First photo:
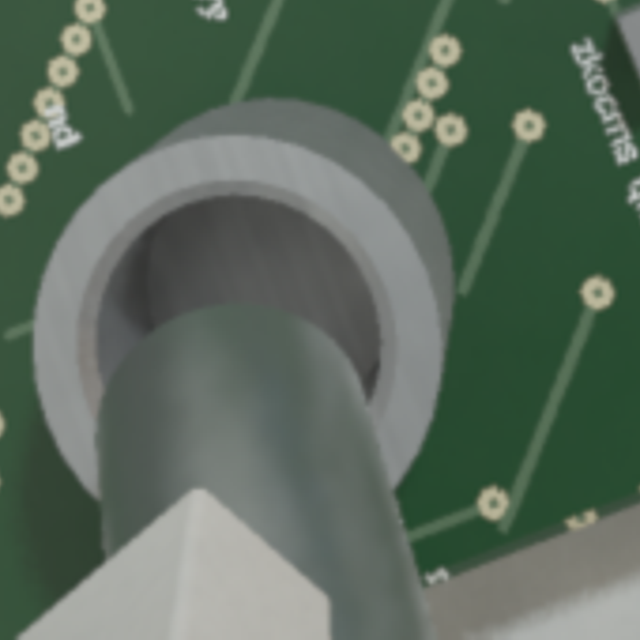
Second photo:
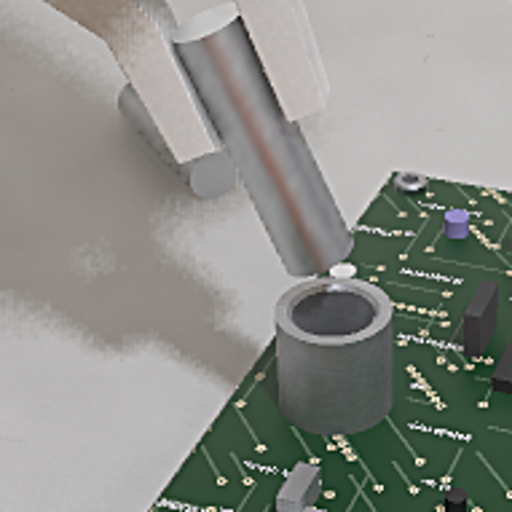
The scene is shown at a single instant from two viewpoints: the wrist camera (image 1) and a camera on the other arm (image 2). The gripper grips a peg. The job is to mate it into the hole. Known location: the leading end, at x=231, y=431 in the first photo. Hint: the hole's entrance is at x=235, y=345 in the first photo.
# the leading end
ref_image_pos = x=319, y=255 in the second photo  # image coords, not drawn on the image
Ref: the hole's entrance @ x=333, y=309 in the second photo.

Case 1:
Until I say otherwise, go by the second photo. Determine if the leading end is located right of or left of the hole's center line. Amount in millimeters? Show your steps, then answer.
Leading end at x=319, y=255, hole at x=333, y=309
Gap along the axis ≈ 9.3 mm
Pushed straight in, it lands at x=321, y=308
Its miss has a component of 11.6 px left
Scale that way ≈ 6.86 px/mm
Offset = 11.6 / 6.86 = 1.7 mm
Answer: 1.7 mm left
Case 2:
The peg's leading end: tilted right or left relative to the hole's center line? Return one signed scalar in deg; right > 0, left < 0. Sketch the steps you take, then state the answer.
Leading end at x=319, y=255
30 mm back along its center line: x=233, y=77
If it were straight, that would be at x=313, y=66
The difference has a component of 80.8 px left
At about 7.45 px/mm, that's 80.8 / 7.45 = 10.8 mm
Its rear end leans asin(10.8 / 30) = 21° that way, so its leading end points right
Answer: 21
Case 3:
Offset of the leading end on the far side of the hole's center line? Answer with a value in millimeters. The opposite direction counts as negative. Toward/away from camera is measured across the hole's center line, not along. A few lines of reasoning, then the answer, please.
The second photo: leading end at x=319, y=255, hole at x=333, y=309
The first photo: leading end at x=231, y=431, hole at x=235, y=345
Let g be the gap along the axis, d the offset away from the second photo's camera, and s the offset to the right in the second photo
s ≈ -1.7 mm
In the second photo it looks 7.8 mm out along the axis: 0.82 g + 0.57 d = 7.8
In the first photo it looks 2.7 mm out along the axis: 0.21 g + 0.95 d - 0.22 s = 2.7
Solving: g = 9.2 mm, d = 0.4 mm
Answer: 0.4
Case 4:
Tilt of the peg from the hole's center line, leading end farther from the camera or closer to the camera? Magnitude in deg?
4° closer
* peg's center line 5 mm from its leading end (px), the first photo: x=245, y=503
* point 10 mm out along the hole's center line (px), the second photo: x=331, y=251
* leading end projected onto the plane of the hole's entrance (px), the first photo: x=257, y=382
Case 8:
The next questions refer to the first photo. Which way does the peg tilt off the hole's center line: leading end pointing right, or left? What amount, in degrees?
12° left
